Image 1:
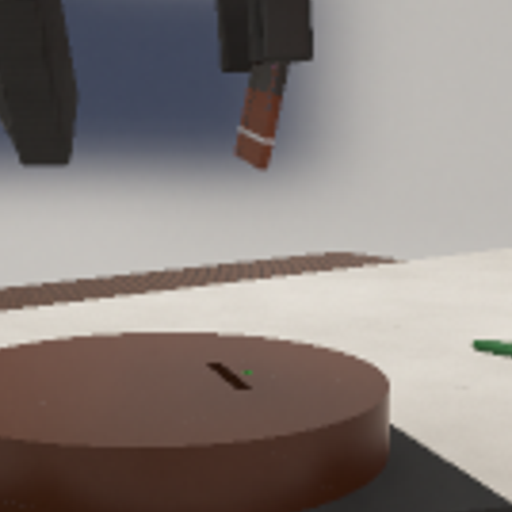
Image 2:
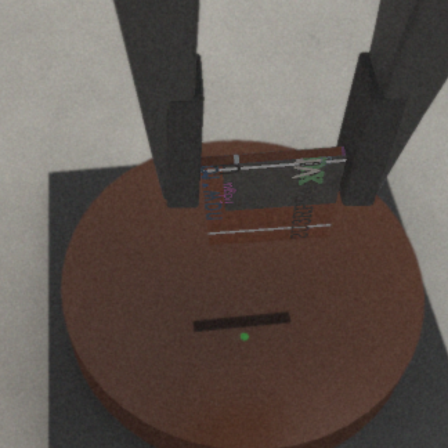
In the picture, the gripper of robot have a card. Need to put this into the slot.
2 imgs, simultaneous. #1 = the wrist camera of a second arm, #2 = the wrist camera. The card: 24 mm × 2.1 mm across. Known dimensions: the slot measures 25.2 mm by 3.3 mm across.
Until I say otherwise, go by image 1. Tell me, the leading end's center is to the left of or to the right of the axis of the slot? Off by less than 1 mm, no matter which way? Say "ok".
Right

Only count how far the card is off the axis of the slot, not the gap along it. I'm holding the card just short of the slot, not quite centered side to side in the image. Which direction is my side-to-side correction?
Leftward.

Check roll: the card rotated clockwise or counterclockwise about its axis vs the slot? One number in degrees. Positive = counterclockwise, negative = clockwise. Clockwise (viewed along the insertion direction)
-4

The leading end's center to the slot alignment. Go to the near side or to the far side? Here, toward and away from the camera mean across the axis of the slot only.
Near side

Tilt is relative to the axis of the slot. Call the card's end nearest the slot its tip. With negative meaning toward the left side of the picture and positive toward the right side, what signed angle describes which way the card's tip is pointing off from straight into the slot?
-11°

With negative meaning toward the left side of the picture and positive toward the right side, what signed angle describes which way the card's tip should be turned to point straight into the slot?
+11°

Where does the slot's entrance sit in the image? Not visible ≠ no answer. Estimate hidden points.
(228, 375)

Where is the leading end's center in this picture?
(250, 162)

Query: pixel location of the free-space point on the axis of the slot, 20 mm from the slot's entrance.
(228, 282)

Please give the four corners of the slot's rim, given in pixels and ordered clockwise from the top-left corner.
(205, 363), (219, 362), (252, 389), (237, 390)

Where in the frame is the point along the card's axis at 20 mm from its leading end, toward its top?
(268, 69)

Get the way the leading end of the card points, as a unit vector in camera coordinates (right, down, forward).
[-0.20, 0.97, 0.11]

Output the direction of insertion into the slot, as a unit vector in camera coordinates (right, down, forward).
[-0.01, 1.00, 0.08]

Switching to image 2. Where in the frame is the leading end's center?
(267, 237)

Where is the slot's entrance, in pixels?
(241, 321)

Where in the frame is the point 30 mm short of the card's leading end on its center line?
(272, 162)

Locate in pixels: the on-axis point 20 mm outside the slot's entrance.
(246, 281)

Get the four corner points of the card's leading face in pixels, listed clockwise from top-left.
(208, 236), (326, 228), (327, 237), (209, 245)

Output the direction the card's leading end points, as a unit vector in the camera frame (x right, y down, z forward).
[0.08, 0.42, 0.90]

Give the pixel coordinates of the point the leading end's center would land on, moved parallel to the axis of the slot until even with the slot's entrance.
(252, 338)

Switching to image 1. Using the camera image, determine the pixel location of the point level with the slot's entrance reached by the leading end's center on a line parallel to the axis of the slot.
(248, 371)
